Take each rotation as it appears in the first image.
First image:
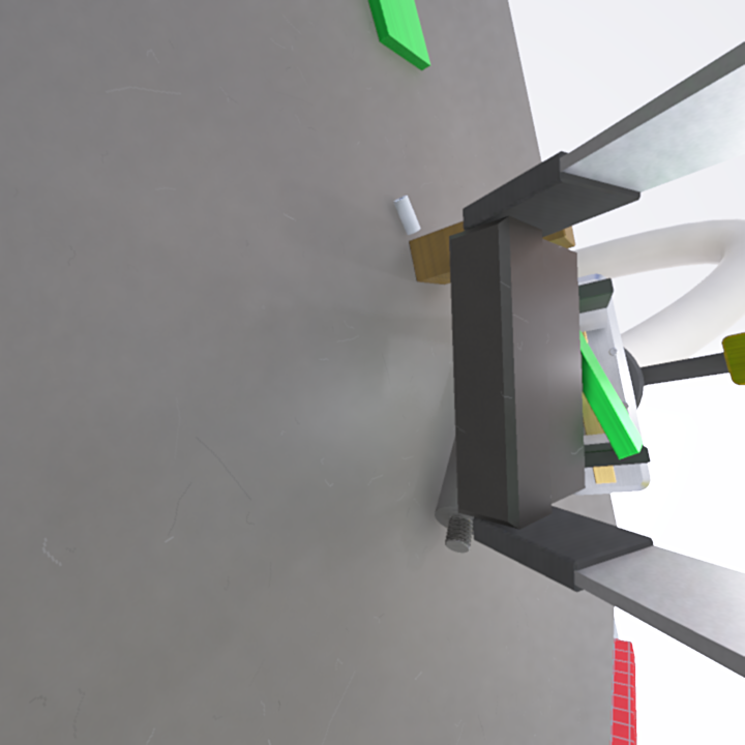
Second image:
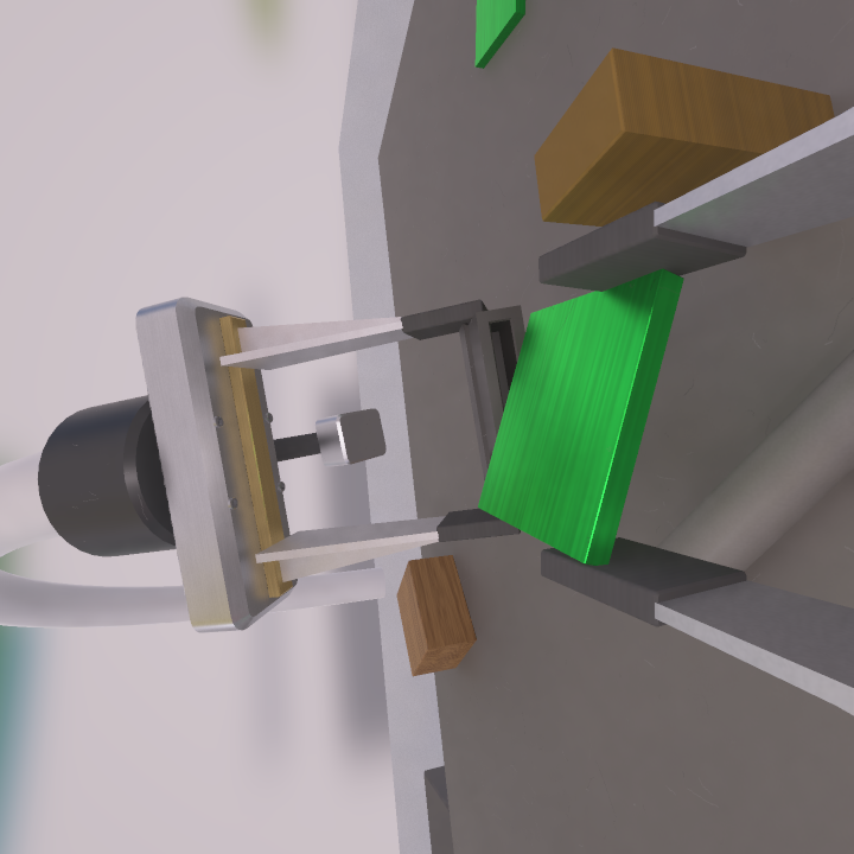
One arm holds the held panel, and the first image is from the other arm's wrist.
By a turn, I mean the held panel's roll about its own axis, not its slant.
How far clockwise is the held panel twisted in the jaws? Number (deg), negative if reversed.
-16.3
